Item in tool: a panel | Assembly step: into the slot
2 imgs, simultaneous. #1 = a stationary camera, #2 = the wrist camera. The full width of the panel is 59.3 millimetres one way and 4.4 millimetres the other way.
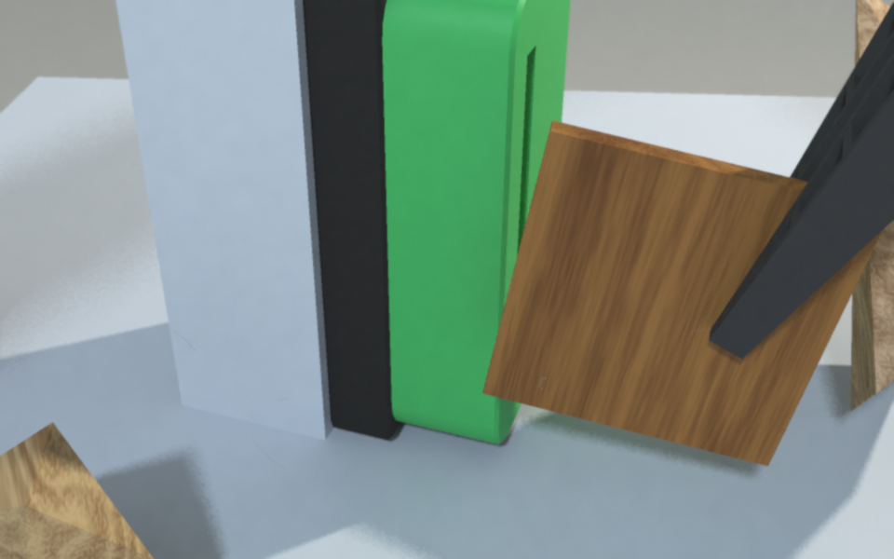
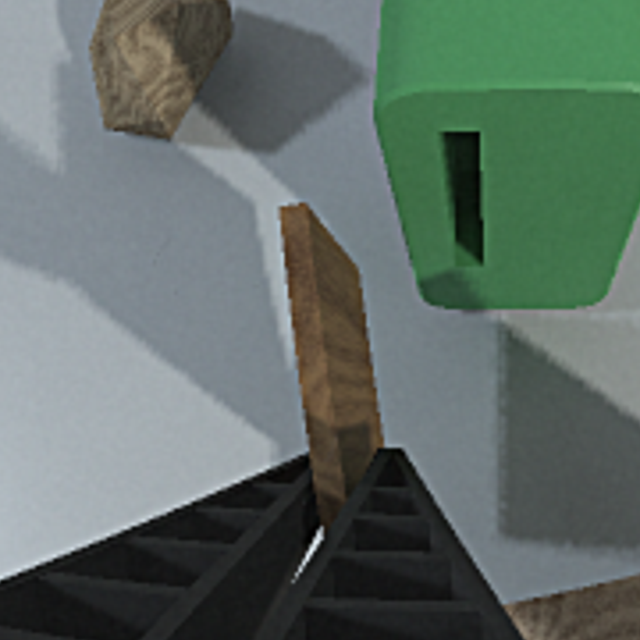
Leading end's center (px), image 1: (514, 267)
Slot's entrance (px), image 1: (524, 192)
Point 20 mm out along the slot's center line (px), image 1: (619, 208)
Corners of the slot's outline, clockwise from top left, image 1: (536, 44), (521, 307), (513, 323), (527, 55)
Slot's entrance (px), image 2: (465, 211)
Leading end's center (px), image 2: (325, 242)
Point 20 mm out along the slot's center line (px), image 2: (464, 315)
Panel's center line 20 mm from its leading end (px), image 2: (339, 349)
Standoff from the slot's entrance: 5.5 mm
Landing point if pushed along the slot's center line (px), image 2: (327, 215)
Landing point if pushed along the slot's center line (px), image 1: (486, 262)
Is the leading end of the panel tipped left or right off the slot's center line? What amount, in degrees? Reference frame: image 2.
10° left
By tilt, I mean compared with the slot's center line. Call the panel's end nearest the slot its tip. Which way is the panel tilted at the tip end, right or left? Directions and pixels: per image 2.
Left
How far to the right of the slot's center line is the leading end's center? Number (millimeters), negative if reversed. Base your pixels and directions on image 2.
-25.5
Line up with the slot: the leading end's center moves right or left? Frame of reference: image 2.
Right
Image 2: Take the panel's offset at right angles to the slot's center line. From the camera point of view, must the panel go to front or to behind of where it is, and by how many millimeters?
To front, 5.1 mm
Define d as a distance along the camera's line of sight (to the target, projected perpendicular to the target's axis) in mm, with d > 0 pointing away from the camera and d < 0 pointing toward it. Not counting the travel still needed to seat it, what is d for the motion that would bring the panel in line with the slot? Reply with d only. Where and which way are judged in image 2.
-5.1
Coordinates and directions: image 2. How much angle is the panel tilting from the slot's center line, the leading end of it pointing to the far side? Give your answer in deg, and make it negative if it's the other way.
-9
